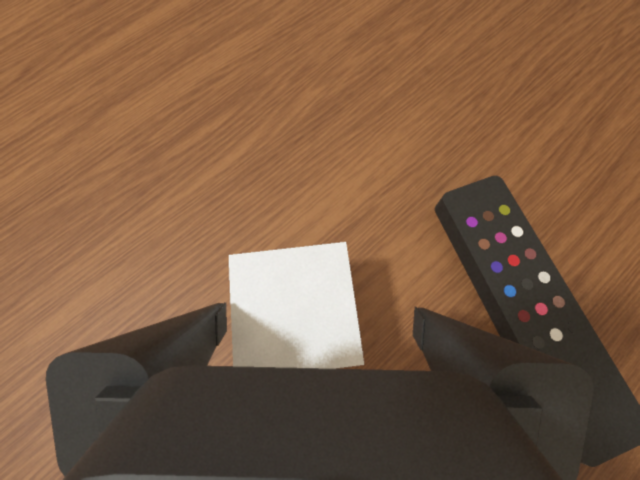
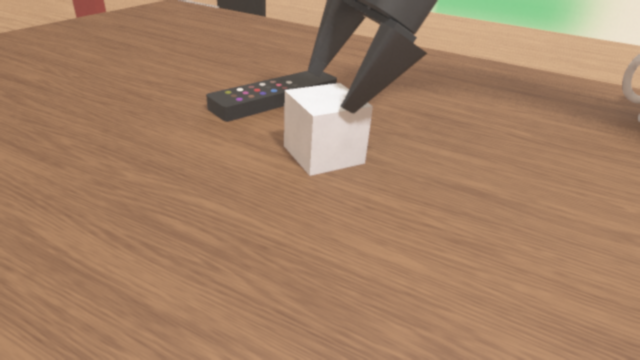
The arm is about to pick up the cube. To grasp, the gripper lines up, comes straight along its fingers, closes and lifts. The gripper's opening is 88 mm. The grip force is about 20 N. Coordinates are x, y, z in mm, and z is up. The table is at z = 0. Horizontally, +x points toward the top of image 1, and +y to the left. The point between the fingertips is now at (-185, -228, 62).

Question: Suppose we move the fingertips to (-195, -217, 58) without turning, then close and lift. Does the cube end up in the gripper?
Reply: Yes

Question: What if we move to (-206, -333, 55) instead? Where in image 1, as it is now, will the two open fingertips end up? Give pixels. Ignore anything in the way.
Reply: (449, 364) and (636, 368)

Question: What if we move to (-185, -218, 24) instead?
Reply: (224, 324) and (379, 328)

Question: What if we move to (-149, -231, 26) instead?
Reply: (249, 262) and (397, 266)

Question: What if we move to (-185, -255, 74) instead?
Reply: (281, 313) and (480, 317)

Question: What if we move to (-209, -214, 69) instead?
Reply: (184, 371) and (388, 376)

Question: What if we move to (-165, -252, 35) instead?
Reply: (283, 286) and (441, 289)

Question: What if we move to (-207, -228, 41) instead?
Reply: (232, 365) and (406, 369)
